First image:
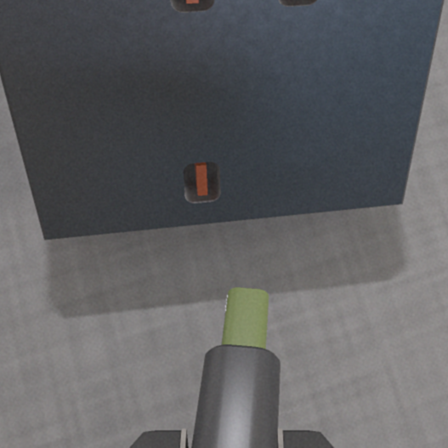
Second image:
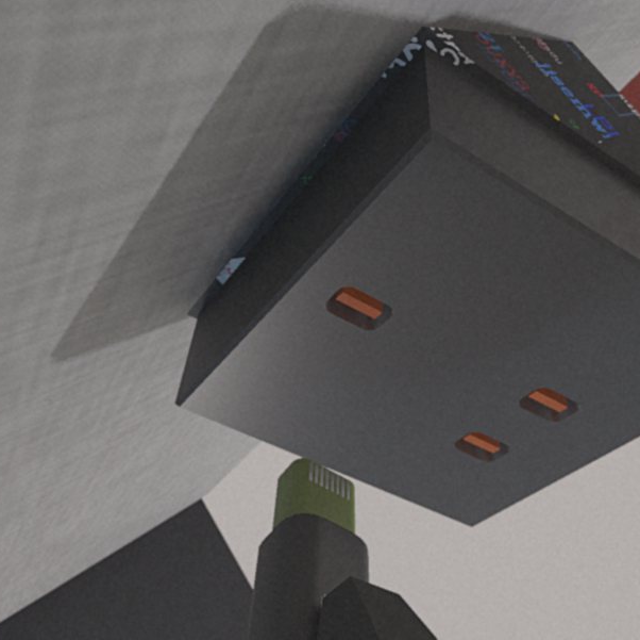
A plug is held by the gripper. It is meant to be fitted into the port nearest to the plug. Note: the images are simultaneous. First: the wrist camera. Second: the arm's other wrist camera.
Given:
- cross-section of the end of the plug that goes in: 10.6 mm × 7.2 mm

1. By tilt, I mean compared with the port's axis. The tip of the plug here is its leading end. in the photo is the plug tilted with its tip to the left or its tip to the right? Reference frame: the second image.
left
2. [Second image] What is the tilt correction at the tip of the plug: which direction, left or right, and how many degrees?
Right, 2°
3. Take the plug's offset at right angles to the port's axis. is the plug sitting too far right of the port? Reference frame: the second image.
no
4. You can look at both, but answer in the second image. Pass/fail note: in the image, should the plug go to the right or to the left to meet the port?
To the right
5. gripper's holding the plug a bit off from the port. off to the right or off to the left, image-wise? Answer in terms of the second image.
to the left
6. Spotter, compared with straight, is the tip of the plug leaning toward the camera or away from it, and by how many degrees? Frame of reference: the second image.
Away from the camera, 14°
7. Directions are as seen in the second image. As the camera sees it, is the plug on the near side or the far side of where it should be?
the far side
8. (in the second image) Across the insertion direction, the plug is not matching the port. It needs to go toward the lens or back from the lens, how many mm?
Toward the lens, 3.2 mm.
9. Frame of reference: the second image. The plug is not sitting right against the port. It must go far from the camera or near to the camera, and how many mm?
Near to the camera, by 3.2 mm.
